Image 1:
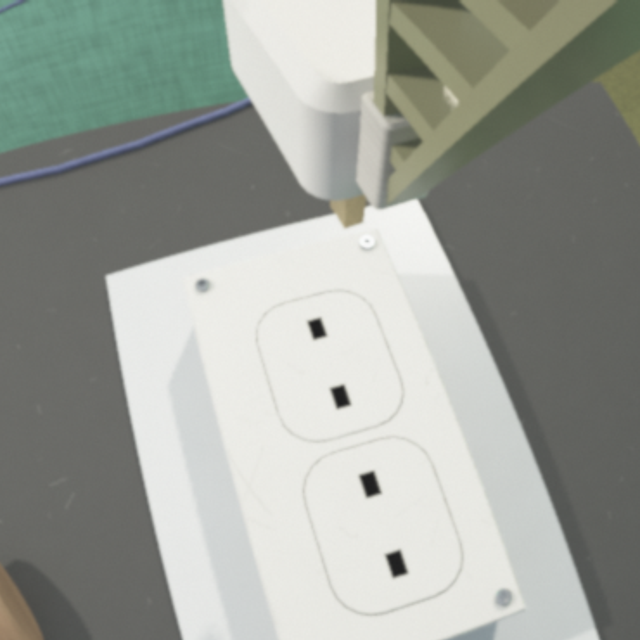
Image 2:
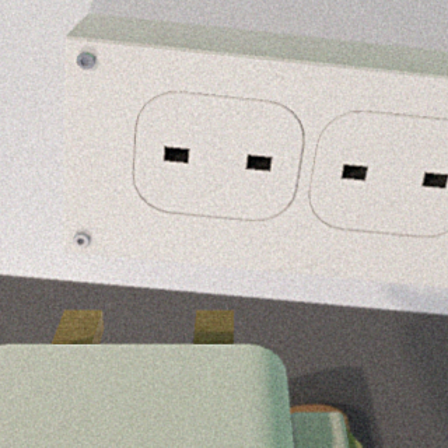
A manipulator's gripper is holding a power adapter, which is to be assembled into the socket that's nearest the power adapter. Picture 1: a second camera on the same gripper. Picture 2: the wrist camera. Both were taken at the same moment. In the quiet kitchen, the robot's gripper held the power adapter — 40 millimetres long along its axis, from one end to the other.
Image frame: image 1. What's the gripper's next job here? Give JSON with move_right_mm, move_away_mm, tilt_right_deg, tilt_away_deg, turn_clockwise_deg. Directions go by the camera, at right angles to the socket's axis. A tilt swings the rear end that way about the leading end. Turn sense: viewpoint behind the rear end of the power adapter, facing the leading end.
{"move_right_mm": 2.6, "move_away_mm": -9.3, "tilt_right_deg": 0, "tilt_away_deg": 0, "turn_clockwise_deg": 6}
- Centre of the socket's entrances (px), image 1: [328, 361]
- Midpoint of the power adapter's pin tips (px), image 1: [322, 175]
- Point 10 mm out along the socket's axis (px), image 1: [329, 345]
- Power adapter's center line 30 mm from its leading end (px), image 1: [324, 54]
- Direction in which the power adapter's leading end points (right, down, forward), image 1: [0.02, 0.35, 0.94]
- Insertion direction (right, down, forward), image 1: [0.02, 0.35, 0.94]
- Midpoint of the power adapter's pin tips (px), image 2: [150, 317]
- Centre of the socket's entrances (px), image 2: [217, 158]
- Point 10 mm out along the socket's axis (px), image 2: [216, 176]
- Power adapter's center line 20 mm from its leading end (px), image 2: [132, 411]
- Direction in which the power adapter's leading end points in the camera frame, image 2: [0.00, -0.36, 0.93]
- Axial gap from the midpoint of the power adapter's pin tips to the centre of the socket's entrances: 66.1 mm
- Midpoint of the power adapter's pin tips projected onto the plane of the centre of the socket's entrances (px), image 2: [181, 153]
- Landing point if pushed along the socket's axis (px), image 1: [320, 332]
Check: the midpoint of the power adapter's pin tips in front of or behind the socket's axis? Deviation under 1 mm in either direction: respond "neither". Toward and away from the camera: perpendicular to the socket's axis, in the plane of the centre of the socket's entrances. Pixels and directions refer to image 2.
neither
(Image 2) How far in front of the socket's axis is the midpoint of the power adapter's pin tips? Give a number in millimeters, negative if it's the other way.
0.3
